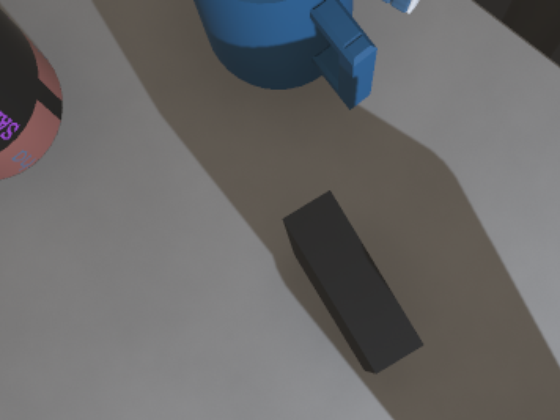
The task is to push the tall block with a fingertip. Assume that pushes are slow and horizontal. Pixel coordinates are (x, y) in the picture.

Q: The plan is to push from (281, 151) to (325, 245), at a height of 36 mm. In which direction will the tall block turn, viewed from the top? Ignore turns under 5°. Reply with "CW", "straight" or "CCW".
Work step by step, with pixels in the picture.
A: In the picture, it goes mostly down.
The center of mass is at (349, 293).
The push's line passes through the center of mass.
Pushing down, through the center of mass, slides it with almost no turn.
Answer: straight
